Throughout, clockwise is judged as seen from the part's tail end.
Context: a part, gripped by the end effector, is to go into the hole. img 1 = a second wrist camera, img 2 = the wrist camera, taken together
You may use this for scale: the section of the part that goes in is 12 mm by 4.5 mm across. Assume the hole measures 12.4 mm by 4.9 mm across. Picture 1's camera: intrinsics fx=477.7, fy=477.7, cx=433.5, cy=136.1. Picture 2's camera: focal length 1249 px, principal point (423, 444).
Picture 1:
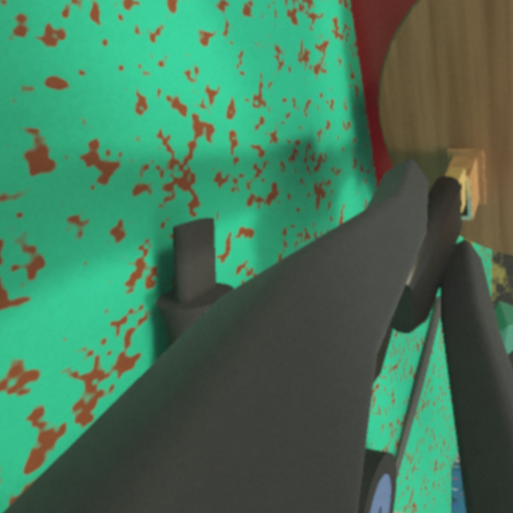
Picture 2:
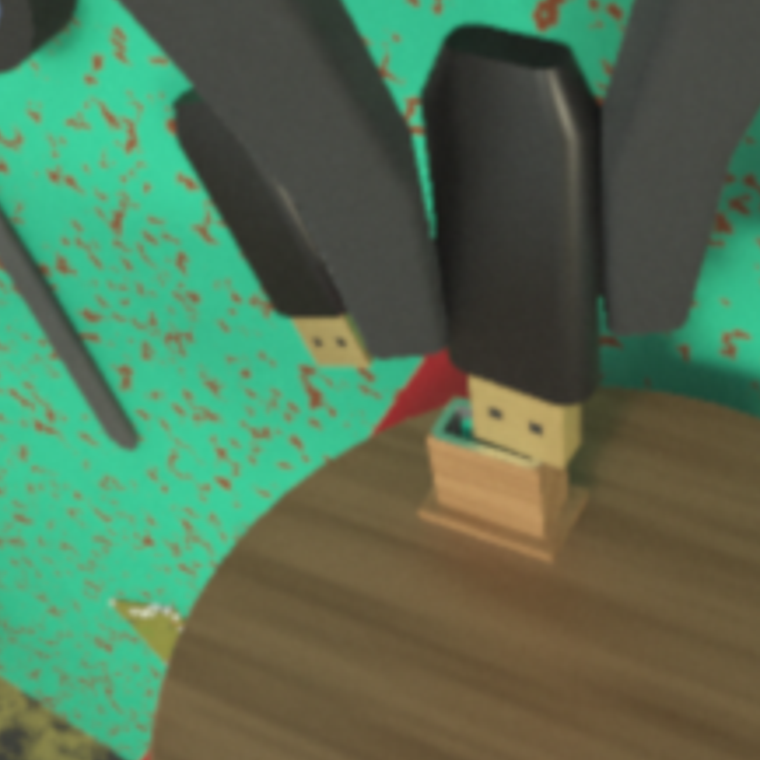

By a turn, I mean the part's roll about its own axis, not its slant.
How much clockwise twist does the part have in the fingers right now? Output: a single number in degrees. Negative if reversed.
32
